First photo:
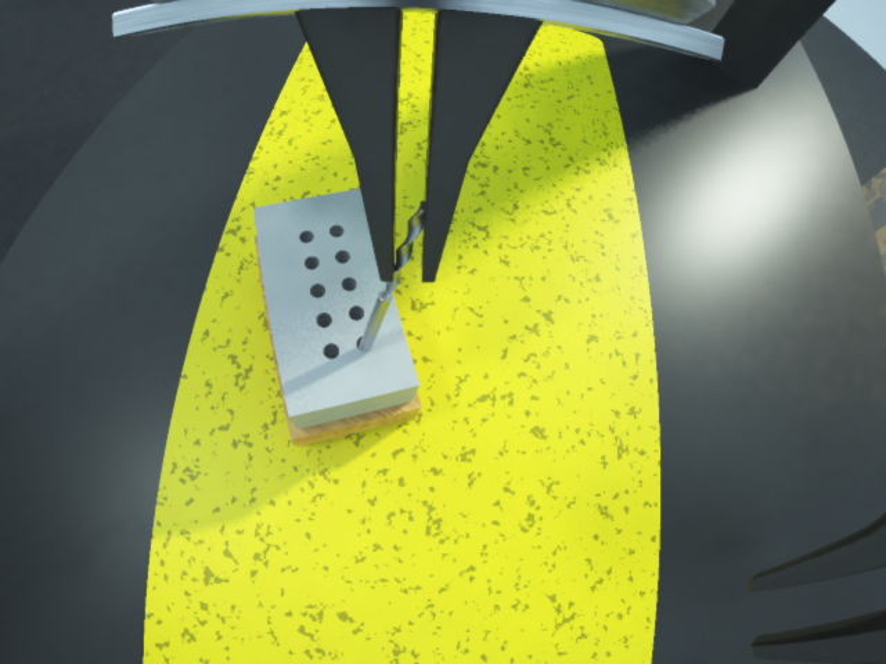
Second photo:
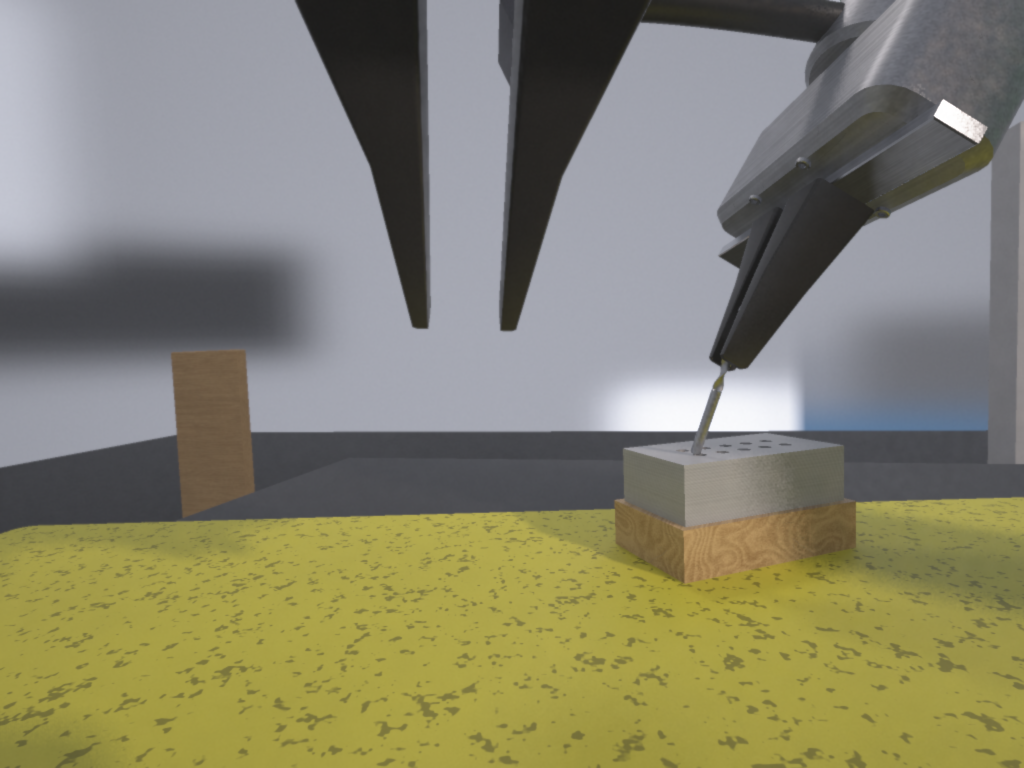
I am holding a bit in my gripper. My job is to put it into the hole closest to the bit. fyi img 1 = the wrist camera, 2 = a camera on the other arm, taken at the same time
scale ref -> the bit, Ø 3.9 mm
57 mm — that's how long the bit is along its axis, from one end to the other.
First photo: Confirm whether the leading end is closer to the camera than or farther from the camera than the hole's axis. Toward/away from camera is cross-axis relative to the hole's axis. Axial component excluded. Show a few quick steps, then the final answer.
The first photo: leading end at [364, 348], hole at [364, 343]
The second photo: leading end at [695, 453], hole at [699, 454]
Let g be the gap along the axis, d the offset away from the first photo's camera, and s the offset to the right in the first photo
s ≈ 0.2 mm
In the first photo it looks -1.6 mm out along the axis: 0.34 g + 0.94 d = -1.6
In the second photo it looks 0.5 mm out along the axis: 0.98 g + 0.06 d - 0.17 s = 0.5
Solving: g = 0.7 mm, d = -1.9 mm
Final answer: closer

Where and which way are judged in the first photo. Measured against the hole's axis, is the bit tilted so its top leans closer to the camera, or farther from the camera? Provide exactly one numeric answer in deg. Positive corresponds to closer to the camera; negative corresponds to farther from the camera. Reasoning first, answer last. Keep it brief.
Leading end at [364, 348]
50 mm back along its center line: [413, 228]
If it were straight, that would be at [371, 271]
The difference has a component of 52.8 px farther from the camera
At about 3.84 px/mm, that's 52.8 / 3.84 = 13.8 mm
Its top leans asin(13.8 / 50) = 16° that way, so its leading end points closer to the camera
Final answer: -16

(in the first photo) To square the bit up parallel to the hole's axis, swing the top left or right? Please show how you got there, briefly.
Leading end at [364, 348]
50 mm back along its center line: [413, 228]
If it were straight, that would be at [371, 271]
The difference has a component of 39.9 px right
At about 4.5 px/mm, that's 39.9 / 4.5 = 8.9 mm
Its top leans asin(8.9 / 50) = 10° that way, so its leading end points left
Final answer: left
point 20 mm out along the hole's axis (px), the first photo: [366, 318]
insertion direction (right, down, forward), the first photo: [-0.19, 0.37, 0.91]
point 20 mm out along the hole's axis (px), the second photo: [698, 402]
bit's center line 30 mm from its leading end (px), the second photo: [720, 378]
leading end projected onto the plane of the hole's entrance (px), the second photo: [695, 455]
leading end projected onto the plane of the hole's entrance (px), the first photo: [364, 349]
